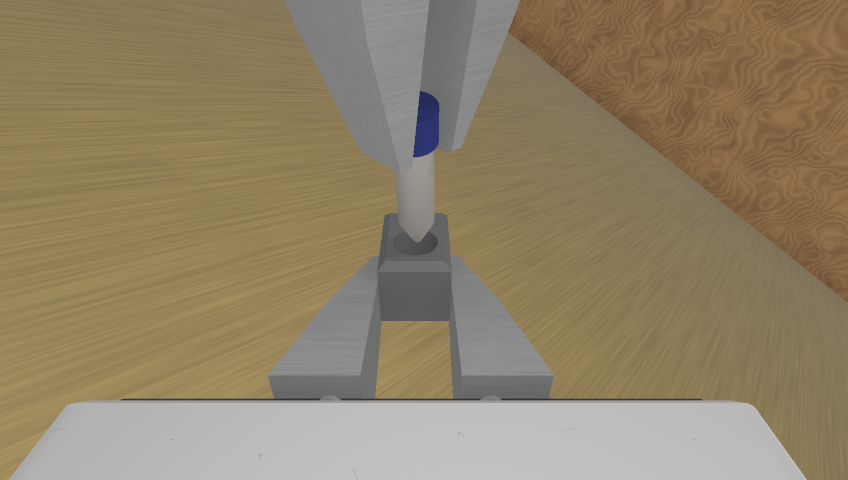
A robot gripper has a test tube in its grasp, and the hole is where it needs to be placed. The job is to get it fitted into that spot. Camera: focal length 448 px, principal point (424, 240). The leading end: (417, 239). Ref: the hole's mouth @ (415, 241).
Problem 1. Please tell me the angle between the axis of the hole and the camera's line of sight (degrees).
54

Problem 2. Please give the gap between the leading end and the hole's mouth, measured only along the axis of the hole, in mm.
2

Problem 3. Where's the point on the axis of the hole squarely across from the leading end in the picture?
(415, 237)

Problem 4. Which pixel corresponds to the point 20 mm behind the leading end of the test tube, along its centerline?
(415, 194)

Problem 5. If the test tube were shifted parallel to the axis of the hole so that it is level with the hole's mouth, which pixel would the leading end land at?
(417, 243)

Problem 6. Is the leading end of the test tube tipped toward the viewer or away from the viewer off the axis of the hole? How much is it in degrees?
17° away

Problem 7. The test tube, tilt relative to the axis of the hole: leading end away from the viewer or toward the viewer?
away
